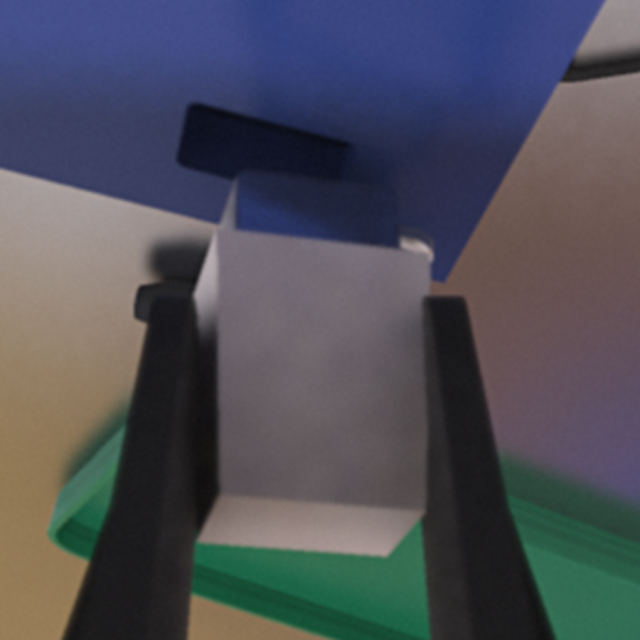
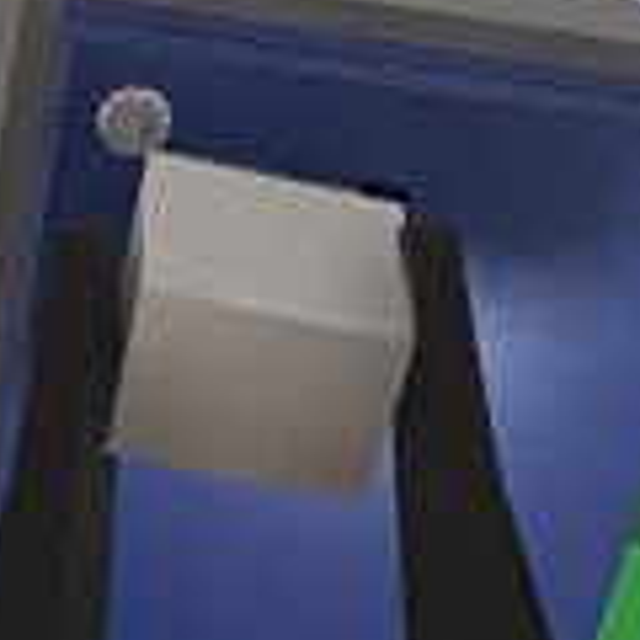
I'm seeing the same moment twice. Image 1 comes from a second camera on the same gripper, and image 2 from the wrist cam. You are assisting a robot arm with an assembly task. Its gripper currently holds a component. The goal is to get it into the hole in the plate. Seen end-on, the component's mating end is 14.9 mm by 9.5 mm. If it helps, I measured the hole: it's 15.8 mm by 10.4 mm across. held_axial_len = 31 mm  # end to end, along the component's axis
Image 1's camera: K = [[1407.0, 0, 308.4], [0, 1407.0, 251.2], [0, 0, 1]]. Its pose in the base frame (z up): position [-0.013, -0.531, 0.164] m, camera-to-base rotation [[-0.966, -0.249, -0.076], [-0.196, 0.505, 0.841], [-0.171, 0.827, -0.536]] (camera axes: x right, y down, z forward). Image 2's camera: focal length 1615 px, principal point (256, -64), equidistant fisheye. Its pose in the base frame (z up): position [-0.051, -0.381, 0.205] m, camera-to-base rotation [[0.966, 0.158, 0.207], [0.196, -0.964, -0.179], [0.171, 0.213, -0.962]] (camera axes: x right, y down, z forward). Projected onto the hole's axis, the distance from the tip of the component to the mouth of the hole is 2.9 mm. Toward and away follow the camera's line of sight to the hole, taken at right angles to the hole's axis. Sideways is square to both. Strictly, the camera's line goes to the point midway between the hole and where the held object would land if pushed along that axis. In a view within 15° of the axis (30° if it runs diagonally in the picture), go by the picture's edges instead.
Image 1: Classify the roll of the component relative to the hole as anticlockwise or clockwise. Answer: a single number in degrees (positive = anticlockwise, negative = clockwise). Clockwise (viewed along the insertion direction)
-2

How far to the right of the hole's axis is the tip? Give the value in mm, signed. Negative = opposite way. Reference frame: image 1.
4.8

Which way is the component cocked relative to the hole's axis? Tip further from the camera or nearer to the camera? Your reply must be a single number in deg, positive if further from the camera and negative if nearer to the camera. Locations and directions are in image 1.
-1

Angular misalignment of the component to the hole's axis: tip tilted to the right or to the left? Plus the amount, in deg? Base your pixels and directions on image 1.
10° left

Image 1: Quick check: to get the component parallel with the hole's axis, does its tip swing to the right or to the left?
right

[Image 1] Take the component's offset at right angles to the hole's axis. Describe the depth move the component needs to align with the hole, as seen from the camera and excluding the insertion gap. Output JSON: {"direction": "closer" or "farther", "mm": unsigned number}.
{"direction": "closer", "mm": 2.0}

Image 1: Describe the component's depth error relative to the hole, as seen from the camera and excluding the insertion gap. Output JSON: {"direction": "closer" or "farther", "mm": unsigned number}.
{"direction": "farther", "mm": 2.0}

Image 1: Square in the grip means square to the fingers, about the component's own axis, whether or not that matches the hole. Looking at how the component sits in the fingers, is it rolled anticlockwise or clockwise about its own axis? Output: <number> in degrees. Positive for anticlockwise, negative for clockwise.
-13
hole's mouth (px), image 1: (264, 155)
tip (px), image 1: (308, 204)
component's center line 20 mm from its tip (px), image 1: (308, 404)
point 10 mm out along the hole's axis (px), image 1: (243, 245)
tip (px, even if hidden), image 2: (256, 223)
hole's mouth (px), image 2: (306, 236)
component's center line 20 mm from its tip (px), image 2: (257, 327)
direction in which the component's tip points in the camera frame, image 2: [0.00, -0.17, 0.99]
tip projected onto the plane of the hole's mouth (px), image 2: (250, 209)
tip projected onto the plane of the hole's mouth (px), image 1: (313, 179)

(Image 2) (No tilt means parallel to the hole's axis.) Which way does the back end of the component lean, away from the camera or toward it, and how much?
Toward the camera, 6 degrees.

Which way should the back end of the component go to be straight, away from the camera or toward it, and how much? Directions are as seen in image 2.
Away from the camera, 6 degrees.
